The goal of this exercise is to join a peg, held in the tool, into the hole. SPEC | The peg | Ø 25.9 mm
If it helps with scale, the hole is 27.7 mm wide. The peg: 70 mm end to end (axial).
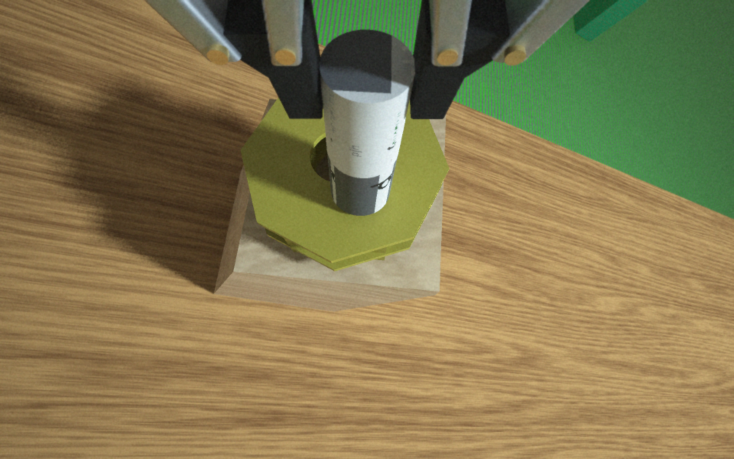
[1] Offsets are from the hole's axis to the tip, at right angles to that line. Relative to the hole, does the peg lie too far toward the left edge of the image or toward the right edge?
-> It lies too far toward the right edge.

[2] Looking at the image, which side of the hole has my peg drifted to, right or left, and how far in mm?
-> Right, 7.7 mm

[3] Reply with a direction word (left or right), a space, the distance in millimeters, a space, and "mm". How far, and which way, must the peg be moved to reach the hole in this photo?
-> left 7.7 mm

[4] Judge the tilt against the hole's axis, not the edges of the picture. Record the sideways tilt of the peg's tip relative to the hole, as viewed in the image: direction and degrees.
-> Left, 3°

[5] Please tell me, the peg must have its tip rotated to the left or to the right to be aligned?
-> To the right.

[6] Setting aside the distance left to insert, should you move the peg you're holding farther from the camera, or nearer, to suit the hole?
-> Farther

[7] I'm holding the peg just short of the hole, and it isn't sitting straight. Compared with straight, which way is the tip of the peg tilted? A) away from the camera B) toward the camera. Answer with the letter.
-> B

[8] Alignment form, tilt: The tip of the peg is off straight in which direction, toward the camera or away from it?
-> The tip is off straight by 4° toward the camera.

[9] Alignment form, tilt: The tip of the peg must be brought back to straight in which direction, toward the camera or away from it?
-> The tip must be brought back 4° away from the camera.
